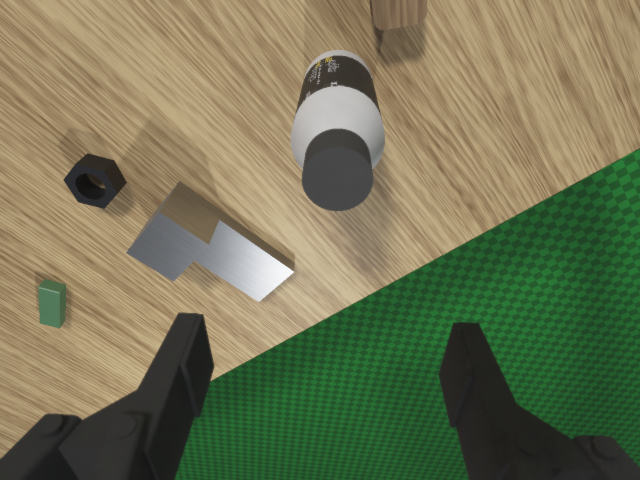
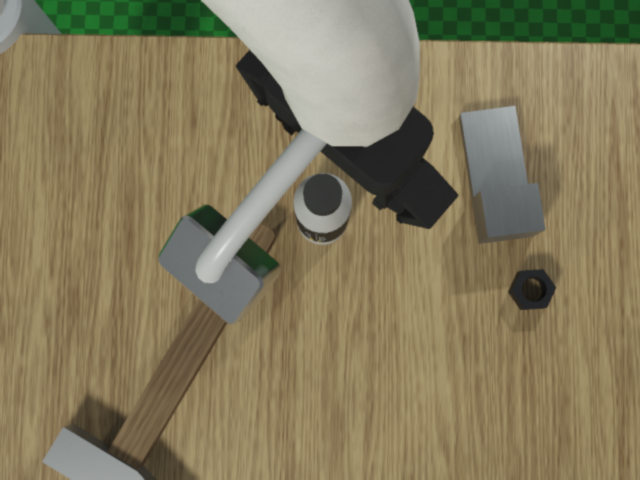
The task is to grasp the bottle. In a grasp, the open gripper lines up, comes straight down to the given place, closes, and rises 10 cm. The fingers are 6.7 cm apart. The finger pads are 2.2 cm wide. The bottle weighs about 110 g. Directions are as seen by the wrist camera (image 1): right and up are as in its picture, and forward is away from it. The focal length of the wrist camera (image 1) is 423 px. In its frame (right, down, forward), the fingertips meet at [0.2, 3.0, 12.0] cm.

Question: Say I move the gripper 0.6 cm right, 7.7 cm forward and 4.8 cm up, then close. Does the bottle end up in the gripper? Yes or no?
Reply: No

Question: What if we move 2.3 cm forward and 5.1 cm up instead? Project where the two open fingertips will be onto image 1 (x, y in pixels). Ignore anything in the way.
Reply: [227, 173] and [425, 179]

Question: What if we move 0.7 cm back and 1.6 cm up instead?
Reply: [202, 287] and [453, 295]

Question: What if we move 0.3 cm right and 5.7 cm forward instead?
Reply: [252, 308] and [412, 314]

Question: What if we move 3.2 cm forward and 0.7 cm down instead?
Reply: [232, 339] and [418, 346]

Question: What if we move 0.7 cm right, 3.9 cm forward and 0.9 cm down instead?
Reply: [254, 341] and [432, 347]

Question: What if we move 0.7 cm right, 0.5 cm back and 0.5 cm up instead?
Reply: [228, 326] and [474, 335]

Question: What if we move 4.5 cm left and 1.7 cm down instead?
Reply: [51, 401] and [284, 410]

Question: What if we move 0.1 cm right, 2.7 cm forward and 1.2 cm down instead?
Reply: [232, 356] and [424, 363]
